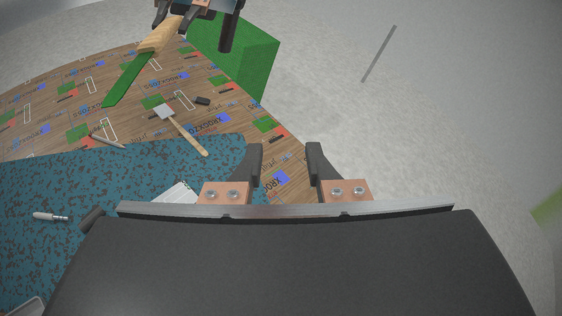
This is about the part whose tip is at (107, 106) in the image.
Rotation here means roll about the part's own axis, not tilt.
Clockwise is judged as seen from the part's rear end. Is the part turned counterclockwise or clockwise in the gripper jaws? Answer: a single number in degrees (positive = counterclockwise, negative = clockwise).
-18.8
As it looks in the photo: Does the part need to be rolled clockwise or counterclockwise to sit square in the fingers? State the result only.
Clockwise
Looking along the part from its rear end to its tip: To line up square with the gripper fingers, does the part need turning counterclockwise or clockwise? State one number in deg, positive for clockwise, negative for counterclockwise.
-18.8
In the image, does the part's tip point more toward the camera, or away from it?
Toward
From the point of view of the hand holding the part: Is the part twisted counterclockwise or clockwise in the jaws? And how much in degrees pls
Clockwise, 18.8°
